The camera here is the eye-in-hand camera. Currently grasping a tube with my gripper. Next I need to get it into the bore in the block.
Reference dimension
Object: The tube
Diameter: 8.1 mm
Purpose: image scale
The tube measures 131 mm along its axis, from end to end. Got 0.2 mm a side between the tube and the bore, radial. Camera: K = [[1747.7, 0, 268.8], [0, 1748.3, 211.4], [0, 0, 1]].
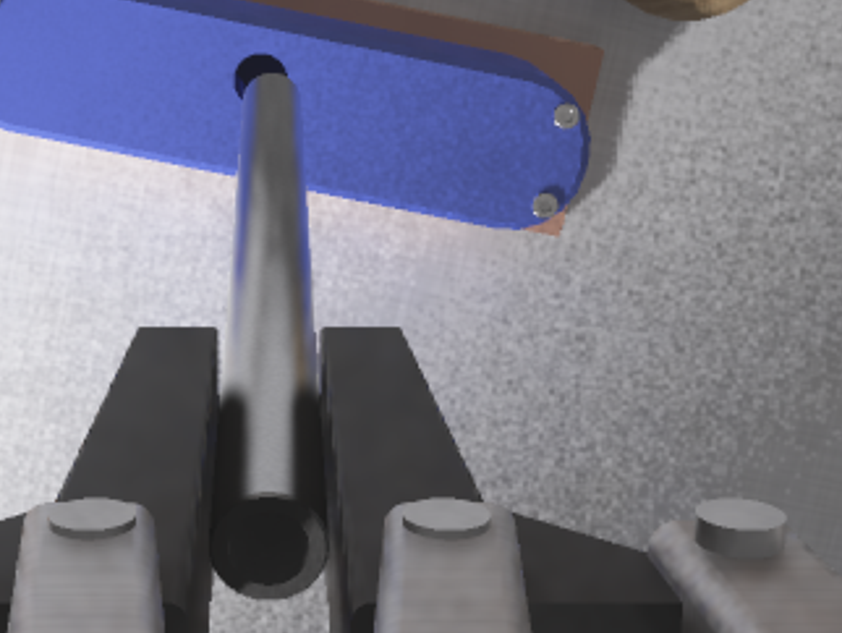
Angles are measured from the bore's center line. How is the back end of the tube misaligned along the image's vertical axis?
Tilted down
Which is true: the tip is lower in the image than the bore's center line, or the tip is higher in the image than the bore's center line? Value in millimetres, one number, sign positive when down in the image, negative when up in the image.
0
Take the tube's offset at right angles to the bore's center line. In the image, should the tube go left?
Yes
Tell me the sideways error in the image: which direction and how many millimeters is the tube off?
Right, 2 mm
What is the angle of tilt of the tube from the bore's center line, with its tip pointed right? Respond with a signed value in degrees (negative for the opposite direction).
0.2
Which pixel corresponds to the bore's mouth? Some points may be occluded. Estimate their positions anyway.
[260, 80]
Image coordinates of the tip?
[272, 101]
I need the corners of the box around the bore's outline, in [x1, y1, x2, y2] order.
[233, 53, 287, 107]
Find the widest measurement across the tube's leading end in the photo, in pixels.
58 px
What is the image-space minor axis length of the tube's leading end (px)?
57 px
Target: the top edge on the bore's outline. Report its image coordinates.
[260, 53]
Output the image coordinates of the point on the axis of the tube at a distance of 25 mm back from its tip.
[271, 147]
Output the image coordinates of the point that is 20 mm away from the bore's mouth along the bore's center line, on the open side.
[259, 96]
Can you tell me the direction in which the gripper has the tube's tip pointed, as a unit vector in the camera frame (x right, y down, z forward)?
[0.00, -0.29, 0.96]
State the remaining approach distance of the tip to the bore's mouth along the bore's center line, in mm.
Can't tell exactly from nearly end-on: roughly 14 to 42 mm. A side view would settle it.
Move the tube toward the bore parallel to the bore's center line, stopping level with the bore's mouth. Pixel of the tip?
[271, 77]
